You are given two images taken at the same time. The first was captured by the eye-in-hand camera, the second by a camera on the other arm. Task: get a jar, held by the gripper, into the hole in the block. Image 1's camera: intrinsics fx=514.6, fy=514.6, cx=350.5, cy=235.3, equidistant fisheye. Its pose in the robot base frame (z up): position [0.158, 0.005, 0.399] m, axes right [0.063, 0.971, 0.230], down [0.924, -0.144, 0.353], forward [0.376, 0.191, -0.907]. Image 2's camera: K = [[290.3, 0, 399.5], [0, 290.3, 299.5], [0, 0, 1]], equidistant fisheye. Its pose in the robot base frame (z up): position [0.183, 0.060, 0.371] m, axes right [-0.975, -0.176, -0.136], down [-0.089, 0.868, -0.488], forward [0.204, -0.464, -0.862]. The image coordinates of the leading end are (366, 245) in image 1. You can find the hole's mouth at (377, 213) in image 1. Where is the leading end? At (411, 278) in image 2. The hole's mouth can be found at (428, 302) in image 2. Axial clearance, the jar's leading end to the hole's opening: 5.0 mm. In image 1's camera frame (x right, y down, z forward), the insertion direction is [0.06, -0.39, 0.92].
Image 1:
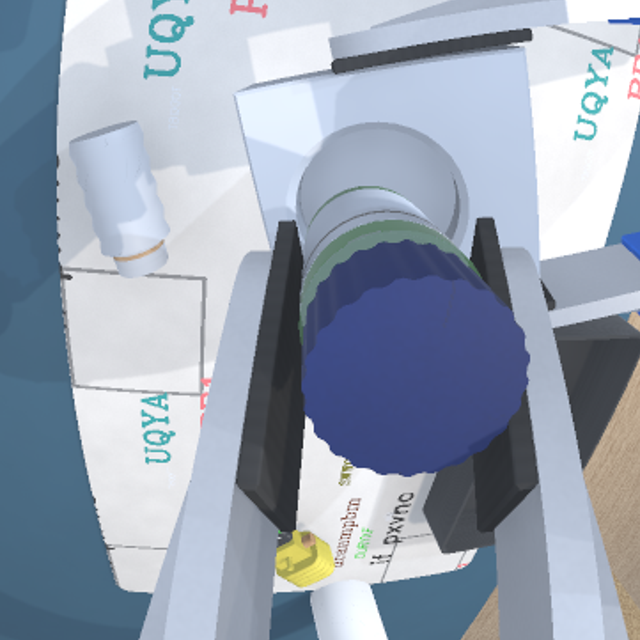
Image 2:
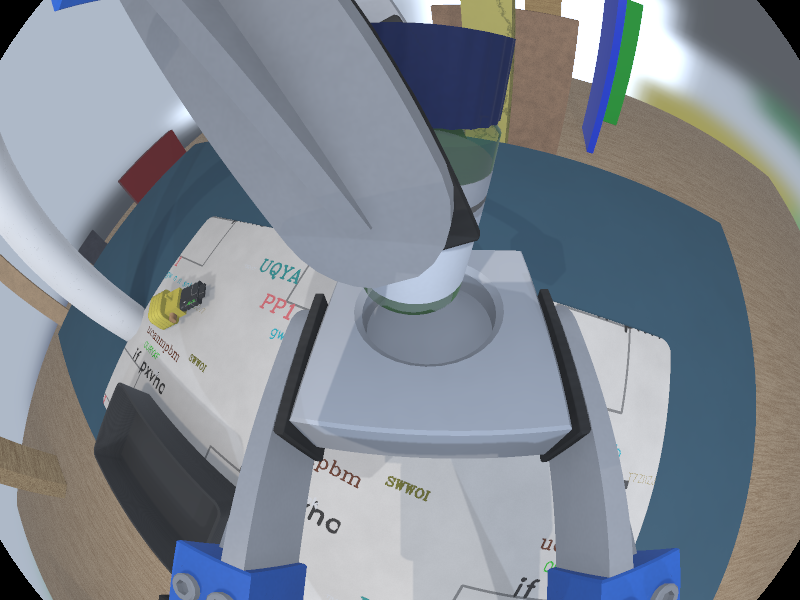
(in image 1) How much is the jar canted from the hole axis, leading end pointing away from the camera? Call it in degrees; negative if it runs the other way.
+9.5
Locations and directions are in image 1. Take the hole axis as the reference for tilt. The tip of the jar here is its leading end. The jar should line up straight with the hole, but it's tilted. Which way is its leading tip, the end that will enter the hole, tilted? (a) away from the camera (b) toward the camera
a
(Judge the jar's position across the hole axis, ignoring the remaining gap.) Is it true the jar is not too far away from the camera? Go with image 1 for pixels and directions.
No
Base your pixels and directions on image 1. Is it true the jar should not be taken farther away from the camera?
Yes
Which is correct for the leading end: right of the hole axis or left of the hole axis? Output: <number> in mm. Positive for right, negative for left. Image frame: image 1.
-1.7
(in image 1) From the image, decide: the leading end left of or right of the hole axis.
left
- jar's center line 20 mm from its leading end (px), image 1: (380, 280)
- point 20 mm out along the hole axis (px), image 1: (376, 260)
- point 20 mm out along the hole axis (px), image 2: (425, 225)
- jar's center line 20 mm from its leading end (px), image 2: (417, 204)
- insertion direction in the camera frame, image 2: [0.09, 0.72, 0.69]
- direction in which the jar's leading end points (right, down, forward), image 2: [-0.03, 0.60, 0.80]
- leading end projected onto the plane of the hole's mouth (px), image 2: (412, 295)
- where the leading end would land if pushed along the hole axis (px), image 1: (367, 234)
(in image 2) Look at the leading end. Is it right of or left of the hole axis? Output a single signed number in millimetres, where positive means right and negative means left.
-3.7
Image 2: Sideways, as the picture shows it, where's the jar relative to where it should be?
Too far left
